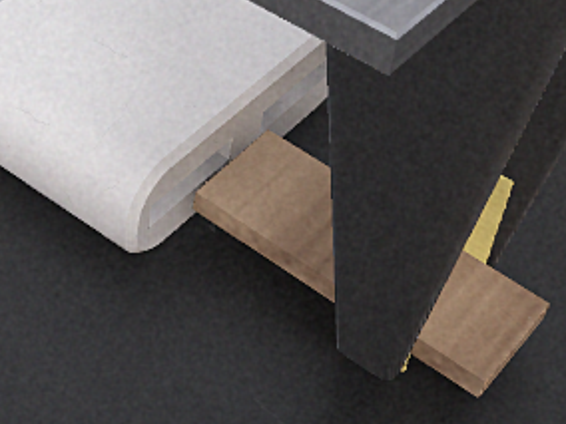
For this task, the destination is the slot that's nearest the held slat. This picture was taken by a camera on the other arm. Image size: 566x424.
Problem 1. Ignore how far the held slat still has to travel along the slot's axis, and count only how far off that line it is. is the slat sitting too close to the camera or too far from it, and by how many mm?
too far from the camera, 7 mm
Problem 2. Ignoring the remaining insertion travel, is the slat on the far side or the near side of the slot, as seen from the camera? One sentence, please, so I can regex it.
It is on the far side.
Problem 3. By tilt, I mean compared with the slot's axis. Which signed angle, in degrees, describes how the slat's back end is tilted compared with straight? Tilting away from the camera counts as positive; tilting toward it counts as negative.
+2°
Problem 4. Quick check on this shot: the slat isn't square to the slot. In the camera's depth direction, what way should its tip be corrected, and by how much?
Away from the camera, 2°
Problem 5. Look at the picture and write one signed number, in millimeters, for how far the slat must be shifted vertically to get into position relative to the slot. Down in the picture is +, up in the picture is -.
+6 mm
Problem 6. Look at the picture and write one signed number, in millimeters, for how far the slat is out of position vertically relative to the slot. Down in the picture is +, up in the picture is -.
-6 mm
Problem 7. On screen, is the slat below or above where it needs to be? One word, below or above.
above
